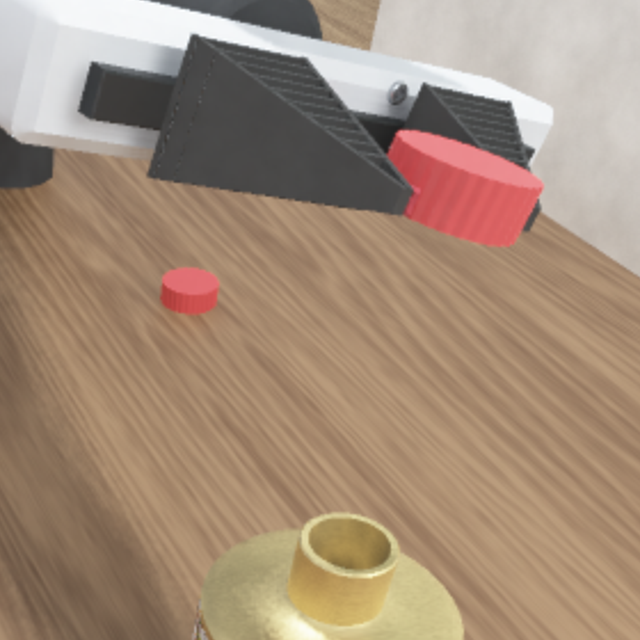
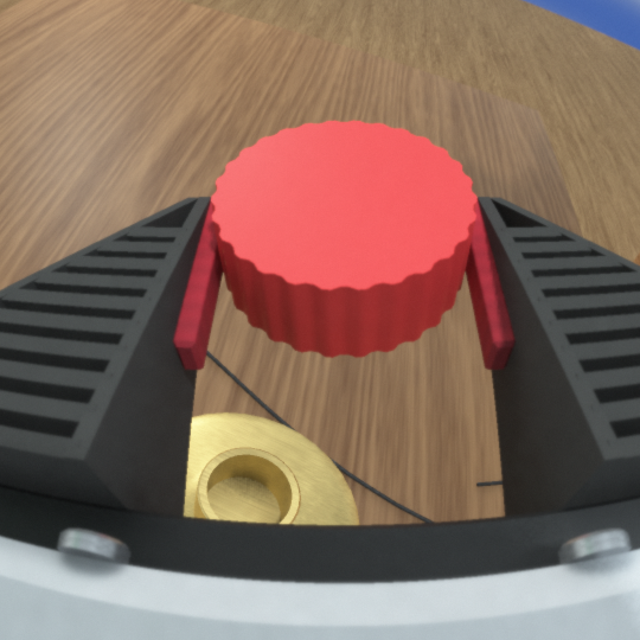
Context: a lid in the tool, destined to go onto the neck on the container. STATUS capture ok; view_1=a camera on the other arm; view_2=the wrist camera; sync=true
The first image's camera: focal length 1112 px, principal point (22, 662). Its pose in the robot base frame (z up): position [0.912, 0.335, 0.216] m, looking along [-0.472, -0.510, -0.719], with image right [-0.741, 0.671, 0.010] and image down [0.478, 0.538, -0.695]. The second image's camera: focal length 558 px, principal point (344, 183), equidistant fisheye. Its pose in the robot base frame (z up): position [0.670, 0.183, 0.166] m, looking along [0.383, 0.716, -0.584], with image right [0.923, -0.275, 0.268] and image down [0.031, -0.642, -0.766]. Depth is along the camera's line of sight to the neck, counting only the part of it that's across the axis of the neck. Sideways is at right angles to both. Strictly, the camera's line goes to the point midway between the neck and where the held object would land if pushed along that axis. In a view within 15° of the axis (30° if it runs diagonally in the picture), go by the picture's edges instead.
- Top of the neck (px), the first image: (349, 542)
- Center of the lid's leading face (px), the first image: (442, 215)
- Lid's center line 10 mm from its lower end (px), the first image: (467, 165)
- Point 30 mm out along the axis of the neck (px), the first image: (377, 446)
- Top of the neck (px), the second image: (249, 492)
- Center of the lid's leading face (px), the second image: (344, 259)
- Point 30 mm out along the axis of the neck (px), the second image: (269, 444)
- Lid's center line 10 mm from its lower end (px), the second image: (344, 198)
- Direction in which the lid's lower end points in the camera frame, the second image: [0.00, 0.79, 0.61]
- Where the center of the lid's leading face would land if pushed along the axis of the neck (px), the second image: (249, 493)
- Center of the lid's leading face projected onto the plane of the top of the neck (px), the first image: (349, 542)
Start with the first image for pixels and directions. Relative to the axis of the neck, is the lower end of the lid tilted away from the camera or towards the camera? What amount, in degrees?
Towards, 12 degrees
